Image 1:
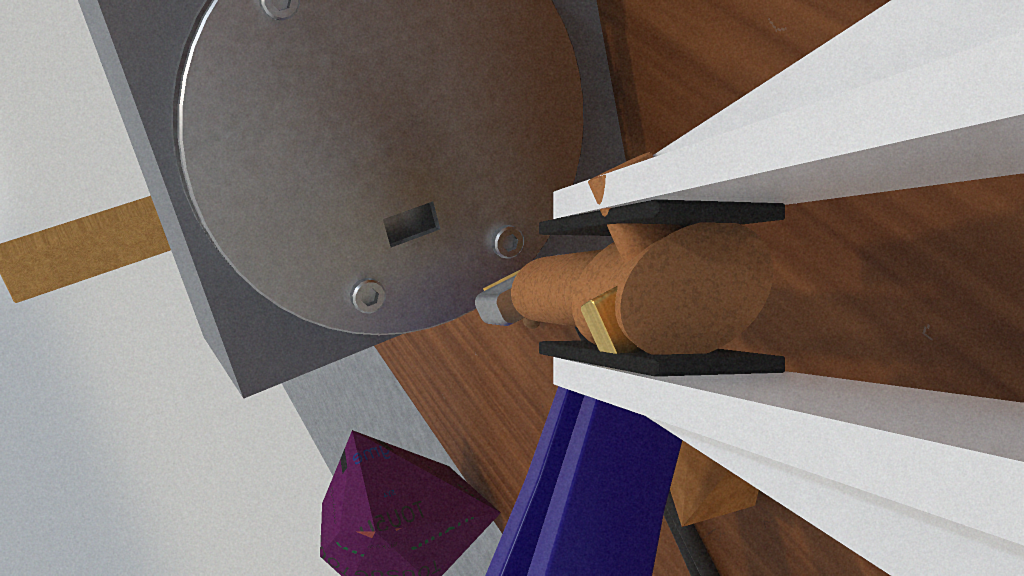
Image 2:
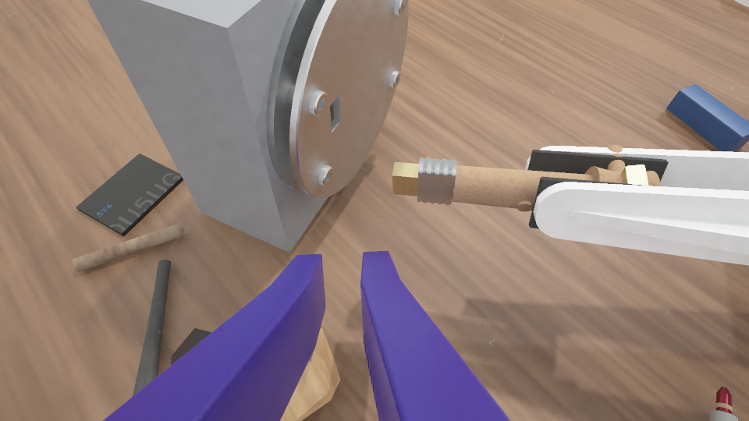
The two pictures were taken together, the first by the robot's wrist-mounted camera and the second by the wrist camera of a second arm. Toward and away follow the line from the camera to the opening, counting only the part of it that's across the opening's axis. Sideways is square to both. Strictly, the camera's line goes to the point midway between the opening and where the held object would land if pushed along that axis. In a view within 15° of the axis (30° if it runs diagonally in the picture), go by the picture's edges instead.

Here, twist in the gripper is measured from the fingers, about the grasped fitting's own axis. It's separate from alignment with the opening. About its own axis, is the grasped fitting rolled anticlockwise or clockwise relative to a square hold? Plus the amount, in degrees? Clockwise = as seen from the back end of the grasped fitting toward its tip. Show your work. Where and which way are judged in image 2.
Across its tip, its midline runs from [392, 184] to [394, 171]
Square in the fingers, that would run from [392, 182] to [394, 174]
So it's rolled about 26° anticlockwise
Answer: 26° anticlockwise
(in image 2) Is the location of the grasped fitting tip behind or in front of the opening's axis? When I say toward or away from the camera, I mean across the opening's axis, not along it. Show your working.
Image 2: tip at [393, 178], opening at [335, 114]
Image 1: tip at [511, 288], opening at [412, 224]
Let g be the gap along the axis, d the offset away from image 2's camera, and s the offset downward in image 2
s ≈ 11.2 mm
In image 2 it looks 20.6 mm out along the axis: 0.92 g + 0.38 d - 0.02 s = 20.6
In image 1 it looks 2.2 mm across the axis (down is positive): -1.0 d + 0.09 s = 2.2
Solving: g = 23.1 mm, d = -1.2 mm
Answer: In front
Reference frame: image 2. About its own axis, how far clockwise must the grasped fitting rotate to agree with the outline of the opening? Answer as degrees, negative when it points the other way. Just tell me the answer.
6
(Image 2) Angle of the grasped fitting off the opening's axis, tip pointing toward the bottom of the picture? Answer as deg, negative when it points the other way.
15
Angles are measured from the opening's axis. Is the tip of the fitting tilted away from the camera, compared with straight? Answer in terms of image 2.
No
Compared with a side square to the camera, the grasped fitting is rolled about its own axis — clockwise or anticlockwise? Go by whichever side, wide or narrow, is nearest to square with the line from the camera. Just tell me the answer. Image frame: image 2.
Clockwise
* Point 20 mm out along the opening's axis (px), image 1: [456, 246]
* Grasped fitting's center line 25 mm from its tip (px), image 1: [565, 288]
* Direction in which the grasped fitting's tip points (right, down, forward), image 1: [-0.30, 0.00, 0.95]
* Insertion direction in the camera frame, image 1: [-0.45, -0.24, 0.86]
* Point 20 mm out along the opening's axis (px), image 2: [398, 136]
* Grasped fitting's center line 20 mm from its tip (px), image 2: [466, 184]
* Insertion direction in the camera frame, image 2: [-0.90, -0.37, 0.23]
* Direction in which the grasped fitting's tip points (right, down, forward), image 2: [-0.99, -0.10, 0.14]
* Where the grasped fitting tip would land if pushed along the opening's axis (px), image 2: [321, 150]
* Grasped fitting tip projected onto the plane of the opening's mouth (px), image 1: [455, 259]
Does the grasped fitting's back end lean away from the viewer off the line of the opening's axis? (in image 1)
No
